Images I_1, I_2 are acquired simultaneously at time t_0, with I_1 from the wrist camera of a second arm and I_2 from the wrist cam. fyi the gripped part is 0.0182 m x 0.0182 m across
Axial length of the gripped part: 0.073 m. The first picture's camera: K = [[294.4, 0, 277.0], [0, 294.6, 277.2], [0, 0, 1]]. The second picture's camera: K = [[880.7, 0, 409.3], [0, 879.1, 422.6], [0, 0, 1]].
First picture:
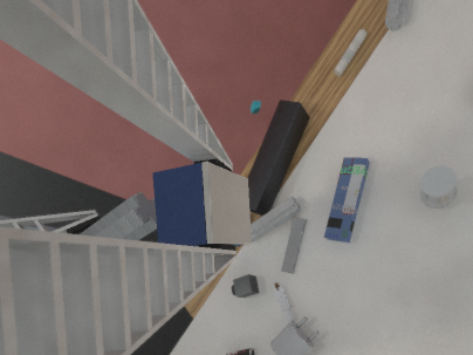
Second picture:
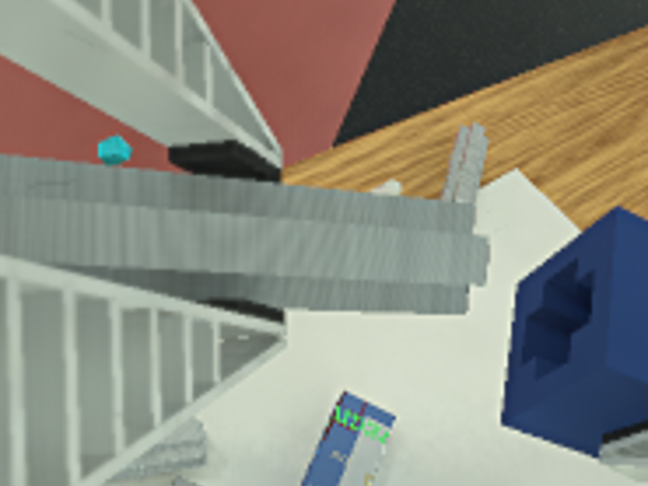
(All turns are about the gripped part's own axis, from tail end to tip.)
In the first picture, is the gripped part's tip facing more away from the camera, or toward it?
toward

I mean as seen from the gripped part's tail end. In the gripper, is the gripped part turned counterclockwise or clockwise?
clockwise

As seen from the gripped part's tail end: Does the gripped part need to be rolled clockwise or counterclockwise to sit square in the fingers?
counterclockwise
